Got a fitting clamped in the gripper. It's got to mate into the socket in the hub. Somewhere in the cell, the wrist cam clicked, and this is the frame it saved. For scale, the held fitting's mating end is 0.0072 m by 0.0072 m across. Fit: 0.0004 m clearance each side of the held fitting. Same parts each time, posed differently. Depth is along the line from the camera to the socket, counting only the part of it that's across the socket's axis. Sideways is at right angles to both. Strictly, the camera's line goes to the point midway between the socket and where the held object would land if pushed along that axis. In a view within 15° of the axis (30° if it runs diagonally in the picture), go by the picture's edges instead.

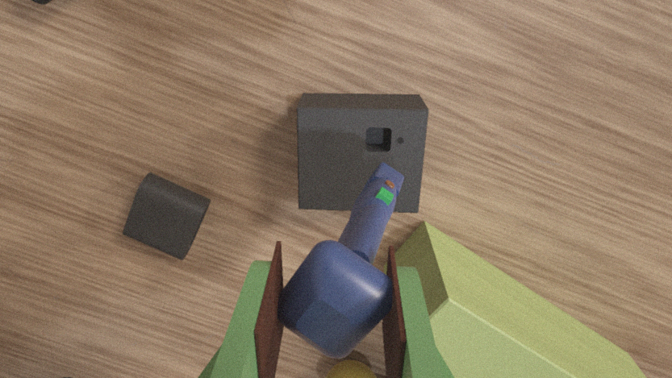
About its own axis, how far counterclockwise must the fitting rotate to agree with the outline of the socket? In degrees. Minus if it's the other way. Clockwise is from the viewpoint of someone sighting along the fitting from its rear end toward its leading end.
30
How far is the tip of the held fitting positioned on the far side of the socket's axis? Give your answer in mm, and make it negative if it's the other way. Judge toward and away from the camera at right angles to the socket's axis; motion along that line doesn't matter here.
1.2
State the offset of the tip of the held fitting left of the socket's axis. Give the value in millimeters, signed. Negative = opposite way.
-0.4
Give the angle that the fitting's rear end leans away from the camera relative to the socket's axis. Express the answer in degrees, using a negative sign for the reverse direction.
-3
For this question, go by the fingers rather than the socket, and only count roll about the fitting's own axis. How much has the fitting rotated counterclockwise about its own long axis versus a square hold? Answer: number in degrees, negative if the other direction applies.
-30
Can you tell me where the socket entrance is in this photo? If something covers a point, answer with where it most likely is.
[378, 139]
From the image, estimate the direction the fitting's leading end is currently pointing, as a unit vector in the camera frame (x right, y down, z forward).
[0.32, -0.37, 0.87]
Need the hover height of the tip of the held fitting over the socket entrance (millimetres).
26.9 mm

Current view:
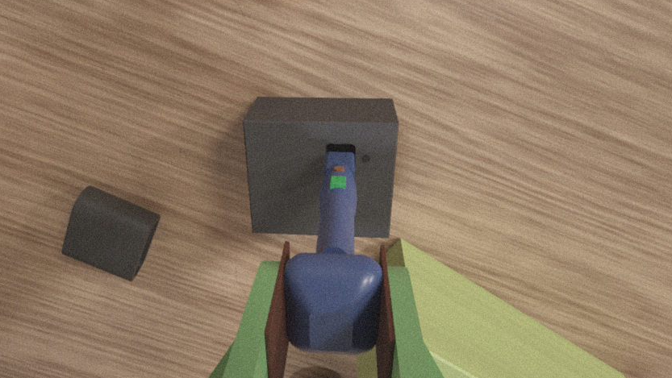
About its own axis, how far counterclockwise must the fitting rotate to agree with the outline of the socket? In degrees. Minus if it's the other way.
0
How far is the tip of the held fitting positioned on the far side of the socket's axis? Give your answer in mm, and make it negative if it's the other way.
0.0
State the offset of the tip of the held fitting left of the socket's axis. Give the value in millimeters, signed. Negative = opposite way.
0.0
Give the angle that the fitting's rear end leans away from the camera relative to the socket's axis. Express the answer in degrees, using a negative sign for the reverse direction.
0
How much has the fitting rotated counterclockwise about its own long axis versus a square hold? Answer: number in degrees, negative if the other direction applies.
0
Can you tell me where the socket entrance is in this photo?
[340, 157]
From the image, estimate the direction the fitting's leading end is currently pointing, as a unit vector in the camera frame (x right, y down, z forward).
[0.09, -0.46, 0.89]
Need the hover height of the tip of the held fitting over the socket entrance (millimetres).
2.9 mm

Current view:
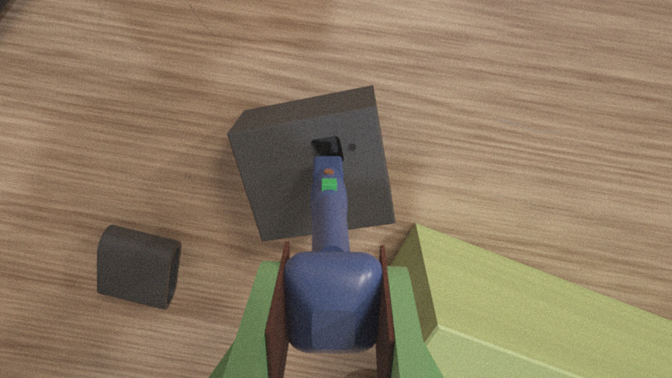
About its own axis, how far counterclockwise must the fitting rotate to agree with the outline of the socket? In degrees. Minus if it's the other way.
12
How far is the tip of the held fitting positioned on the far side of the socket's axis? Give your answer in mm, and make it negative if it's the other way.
2.5
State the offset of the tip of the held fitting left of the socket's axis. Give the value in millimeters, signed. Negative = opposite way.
-0.7
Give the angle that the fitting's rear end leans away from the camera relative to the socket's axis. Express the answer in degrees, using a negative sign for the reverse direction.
-1
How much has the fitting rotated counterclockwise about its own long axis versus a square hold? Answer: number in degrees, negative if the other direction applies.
0
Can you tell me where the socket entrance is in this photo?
[327, 151]
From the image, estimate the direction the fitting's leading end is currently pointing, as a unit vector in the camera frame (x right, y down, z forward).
[0.02, -0.43, 0.90]
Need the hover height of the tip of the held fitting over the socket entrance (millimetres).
4.1 mm

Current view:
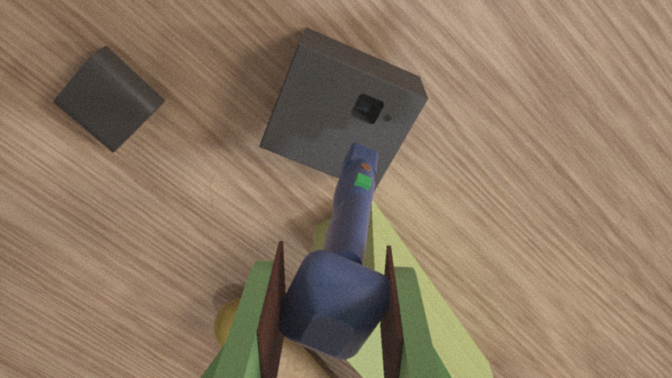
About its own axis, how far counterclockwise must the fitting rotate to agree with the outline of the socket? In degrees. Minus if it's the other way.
-1
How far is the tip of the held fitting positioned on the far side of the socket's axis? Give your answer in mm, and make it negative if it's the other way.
3.6
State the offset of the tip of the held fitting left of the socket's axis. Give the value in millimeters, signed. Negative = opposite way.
2.1
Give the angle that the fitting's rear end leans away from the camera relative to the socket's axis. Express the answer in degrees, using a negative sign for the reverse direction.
-1
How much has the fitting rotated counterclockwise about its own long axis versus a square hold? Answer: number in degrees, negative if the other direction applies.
-22
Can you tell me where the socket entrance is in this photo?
[367, 109]
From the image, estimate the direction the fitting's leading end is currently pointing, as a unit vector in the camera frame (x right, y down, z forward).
[0.19, -0.50, 0.85]
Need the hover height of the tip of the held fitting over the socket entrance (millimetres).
22.5 mm

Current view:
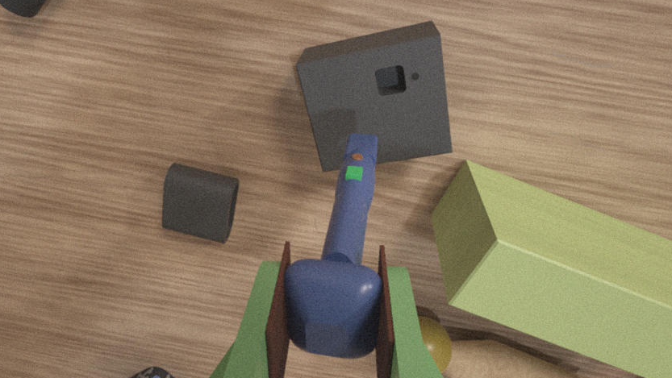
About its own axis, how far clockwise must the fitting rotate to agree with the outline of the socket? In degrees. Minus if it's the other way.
-13
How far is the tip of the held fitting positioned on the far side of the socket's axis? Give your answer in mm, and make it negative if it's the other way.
9.2
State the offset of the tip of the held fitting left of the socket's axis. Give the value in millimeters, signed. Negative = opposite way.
7.4
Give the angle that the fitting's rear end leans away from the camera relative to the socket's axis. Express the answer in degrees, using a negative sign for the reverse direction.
5
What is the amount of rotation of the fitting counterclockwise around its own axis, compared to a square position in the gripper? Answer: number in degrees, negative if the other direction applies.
0
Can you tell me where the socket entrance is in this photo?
[390, 80]
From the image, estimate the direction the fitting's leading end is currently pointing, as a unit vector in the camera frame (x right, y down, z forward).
[0.19, -0.56, 0.81]
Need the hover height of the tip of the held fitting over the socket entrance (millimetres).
22.2 mm

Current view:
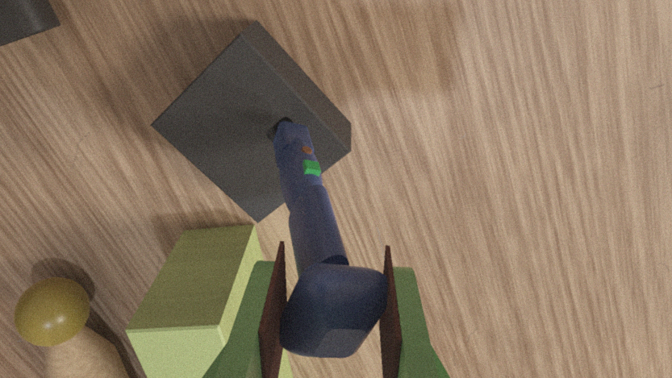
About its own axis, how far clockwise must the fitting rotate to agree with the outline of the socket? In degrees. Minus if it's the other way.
29
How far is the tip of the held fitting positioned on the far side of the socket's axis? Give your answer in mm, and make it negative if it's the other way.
-3.1
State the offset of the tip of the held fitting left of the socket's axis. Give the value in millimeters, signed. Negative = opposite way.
-0.6
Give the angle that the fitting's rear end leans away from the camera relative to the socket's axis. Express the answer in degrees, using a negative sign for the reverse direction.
7
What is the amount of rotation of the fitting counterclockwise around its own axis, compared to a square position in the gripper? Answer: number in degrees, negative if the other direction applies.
-21
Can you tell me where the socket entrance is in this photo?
[285, 135]
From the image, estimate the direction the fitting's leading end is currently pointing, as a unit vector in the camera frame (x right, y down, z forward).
[-0.17, -0.62, 0.76]
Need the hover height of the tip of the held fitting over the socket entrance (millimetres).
4.6 mm

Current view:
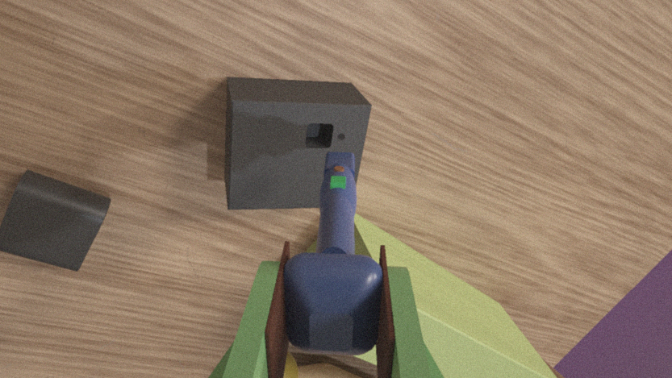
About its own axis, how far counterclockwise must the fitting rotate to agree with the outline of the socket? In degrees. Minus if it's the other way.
-7
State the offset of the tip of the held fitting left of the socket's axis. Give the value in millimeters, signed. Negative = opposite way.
-1.4
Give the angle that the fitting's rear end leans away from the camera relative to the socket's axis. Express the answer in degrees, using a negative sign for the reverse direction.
-11
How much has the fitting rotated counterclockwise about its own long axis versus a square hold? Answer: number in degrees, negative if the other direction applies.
0
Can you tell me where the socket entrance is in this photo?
[319, 136]
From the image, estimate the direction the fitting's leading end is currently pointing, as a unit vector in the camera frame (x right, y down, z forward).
[0.09, -0.46, 0.89]
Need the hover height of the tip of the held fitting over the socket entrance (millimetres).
17.1 mm

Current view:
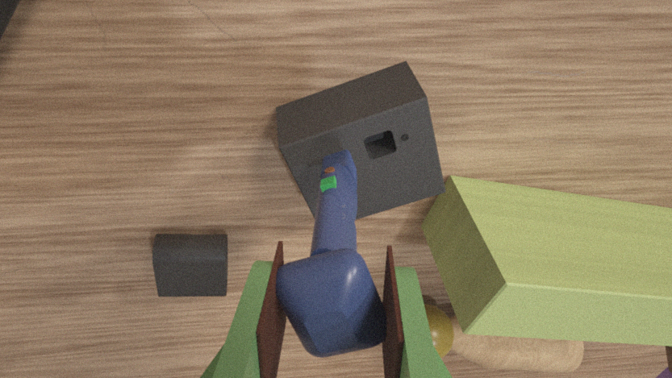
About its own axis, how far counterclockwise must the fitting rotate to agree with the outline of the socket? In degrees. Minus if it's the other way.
-2
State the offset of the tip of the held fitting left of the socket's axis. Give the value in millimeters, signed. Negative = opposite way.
11.4
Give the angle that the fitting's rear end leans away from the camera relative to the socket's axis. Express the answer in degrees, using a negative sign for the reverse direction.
-15
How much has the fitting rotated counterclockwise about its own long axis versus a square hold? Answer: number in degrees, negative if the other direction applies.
21
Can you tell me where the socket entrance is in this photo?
[380, 145]
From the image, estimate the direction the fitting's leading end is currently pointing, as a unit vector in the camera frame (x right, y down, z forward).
[0.09, -0.46, 0.89]
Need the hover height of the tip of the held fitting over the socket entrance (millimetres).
5.6 mm
